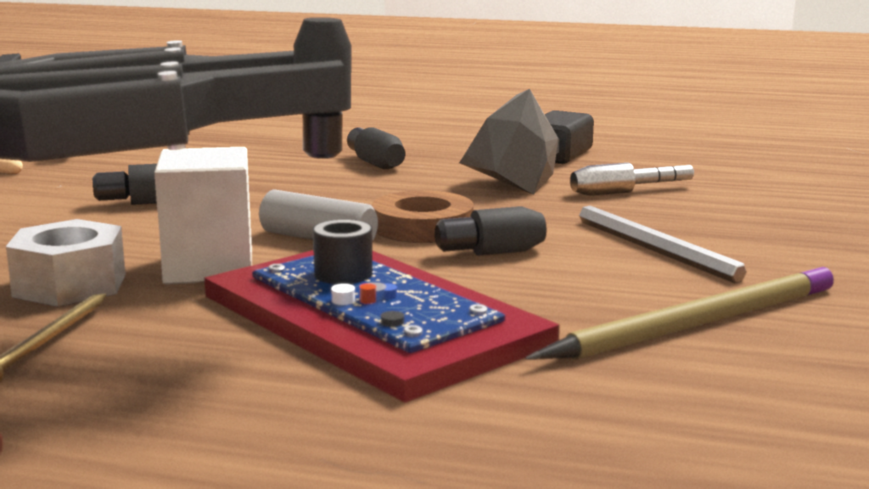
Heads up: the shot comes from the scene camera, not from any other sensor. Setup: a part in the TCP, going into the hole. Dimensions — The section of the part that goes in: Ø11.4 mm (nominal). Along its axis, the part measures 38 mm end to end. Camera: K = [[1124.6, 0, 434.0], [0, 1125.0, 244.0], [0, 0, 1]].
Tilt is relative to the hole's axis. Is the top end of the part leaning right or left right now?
Right
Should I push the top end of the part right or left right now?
Left
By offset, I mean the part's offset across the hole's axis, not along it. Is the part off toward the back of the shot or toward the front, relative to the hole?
Toward the front
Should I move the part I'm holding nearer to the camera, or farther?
I should move it farther.
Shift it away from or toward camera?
Away
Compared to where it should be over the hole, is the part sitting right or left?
left
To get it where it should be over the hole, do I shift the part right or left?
right
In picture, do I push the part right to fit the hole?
Yes
